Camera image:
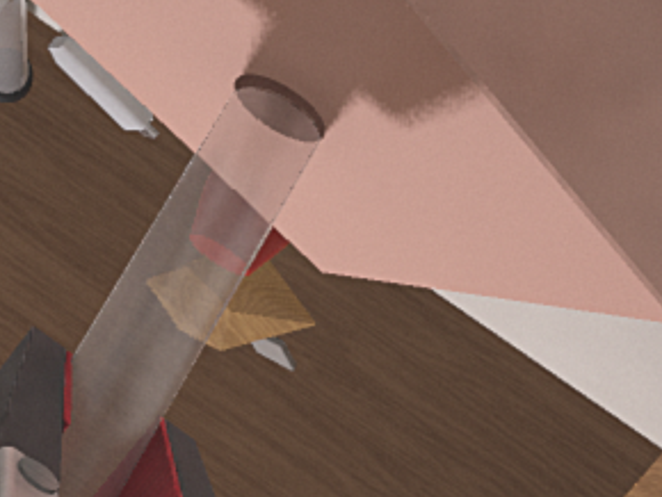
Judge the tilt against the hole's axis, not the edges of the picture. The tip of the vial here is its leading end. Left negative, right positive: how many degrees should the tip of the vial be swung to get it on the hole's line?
3°

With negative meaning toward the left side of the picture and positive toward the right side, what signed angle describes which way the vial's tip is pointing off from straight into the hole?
-3°

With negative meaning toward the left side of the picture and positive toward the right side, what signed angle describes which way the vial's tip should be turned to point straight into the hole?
+3°

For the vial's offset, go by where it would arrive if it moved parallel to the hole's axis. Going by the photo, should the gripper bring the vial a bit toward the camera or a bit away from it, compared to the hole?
A bit away from the camera, 2.0 mm.

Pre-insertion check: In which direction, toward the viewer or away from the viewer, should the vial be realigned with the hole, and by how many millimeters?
Away from the viewer, 2.0 mm
